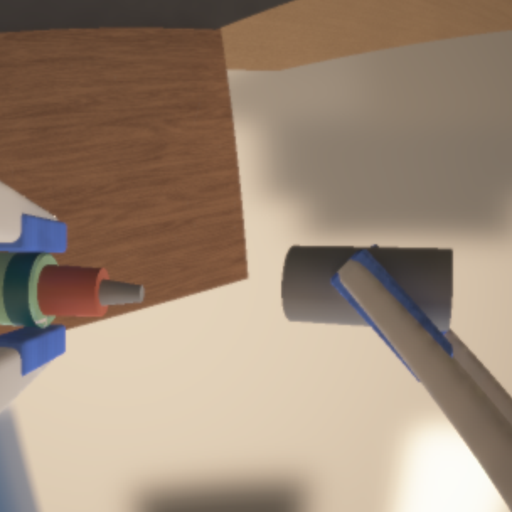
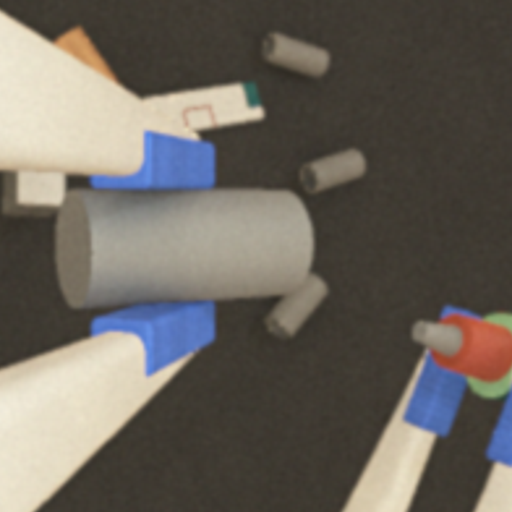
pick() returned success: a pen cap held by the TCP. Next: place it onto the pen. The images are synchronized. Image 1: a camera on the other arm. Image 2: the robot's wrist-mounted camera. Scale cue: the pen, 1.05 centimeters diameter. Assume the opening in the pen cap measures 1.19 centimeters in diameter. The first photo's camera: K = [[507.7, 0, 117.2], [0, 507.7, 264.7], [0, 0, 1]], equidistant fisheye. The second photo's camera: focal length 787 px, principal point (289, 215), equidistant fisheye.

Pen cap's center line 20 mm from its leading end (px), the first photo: (392, 287)
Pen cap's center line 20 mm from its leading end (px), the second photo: (155, 246)
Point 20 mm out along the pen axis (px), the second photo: (326, 302)
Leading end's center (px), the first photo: (291, 283)
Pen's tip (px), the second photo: (419, 331)
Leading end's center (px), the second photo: (284, 242)
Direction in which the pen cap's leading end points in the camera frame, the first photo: [-0.82, -0.03, 0.57]
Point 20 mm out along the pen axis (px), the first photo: (246, 297)
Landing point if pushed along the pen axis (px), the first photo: (149, 279)
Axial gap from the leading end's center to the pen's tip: 29 mm

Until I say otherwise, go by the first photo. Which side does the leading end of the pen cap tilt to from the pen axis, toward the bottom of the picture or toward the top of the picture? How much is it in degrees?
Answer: 1 degree up
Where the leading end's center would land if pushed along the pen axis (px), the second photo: (420, 291)

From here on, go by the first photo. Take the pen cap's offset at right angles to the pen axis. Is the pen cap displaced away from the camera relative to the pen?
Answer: Yes

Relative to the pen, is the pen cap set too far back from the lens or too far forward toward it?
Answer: Too far back from the lens, 6 mm.
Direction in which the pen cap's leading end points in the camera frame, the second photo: [0.83, -0.01, 0.55]
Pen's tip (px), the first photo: (141, 293)

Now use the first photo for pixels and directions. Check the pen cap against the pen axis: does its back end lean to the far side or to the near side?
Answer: Near side

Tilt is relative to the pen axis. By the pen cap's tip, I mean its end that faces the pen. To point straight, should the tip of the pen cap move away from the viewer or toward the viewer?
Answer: toward
